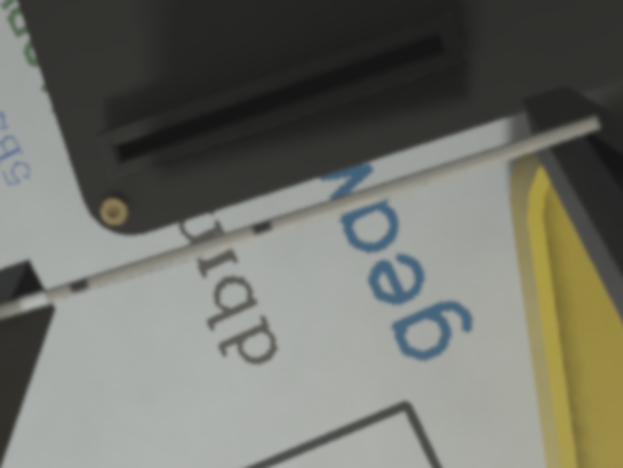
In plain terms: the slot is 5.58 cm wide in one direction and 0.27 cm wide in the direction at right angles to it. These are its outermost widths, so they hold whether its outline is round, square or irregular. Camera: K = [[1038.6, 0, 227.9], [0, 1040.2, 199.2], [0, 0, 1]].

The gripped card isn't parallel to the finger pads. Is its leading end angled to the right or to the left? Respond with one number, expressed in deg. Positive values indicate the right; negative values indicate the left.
-5
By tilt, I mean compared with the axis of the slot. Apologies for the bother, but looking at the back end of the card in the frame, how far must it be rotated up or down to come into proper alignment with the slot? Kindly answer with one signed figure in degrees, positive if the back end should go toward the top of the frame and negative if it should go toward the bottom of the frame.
-5°
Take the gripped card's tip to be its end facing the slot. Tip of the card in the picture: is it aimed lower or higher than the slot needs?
lower
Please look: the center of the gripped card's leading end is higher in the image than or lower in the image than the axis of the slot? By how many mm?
Lower, 19.1 mm
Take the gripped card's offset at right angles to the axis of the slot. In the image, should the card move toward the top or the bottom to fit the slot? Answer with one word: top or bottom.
top
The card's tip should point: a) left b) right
b
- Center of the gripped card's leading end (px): x=305, y=222
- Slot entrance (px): x=274, y=98
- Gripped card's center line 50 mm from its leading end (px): x=277, y=227
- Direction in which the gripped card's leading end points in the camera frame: [0.13, 0.01, 0.99]
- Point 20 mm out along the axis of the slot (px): x=254, y=97
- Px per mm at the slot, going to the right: 6.1
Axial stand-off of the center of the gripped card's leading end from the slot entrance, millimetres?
Hard to tell when looking along the axis: probably 5 to 23 mm. A look from the side would help.
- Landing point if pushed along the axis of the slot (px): x=310, y=217
